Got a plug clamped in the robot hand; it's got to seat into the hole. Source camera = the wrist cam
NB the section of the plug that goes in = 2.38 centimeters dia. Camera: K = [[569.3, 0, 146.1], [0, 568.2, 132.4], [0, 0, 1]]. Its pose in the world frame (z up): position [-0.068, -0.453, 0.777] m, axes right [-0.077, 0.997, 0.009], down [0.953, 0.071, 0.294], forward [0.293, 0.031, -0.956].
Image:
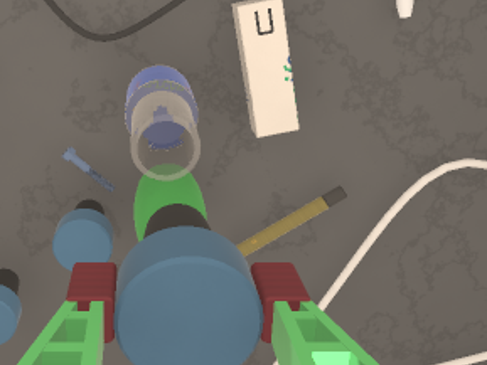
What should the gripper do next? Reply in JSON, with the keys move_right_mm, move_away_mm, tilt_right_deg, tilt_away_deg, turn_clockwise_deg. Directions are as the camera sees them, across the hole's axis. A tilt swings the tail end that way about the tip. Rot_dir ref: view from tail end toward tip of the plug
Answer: {"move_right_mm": -0.2, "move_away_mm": 0.2, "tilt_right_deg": 0, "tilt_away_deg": 0, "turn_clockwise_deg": 0}

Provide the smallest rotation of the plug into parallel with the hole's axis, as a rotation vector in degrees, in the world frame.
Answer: [0, 0, 0]

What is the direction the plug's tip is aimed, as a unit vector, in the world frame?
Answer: [0.00, 0.00, -1.00]

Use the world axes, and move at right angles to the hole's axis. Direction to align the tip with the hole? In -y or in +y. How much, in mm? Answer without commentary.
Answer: -y, 0.1 mm

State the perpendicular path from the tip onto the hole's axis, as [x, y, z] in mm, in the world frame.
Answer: [0.2, -0.1, 0.0]
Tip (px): (176, 232)
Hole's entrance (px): (165, 148)
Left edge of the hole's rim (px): (137, 152)
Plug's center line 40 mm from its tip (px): (187, 313)
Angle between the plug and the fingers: 0°
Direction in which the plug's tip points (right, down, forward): [-0.01, -0.29, 0.96]
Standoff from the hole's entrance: 77.7 mm
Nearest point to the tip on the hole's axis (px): (176, 233)
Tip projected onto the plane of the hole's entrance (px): (166, 148)
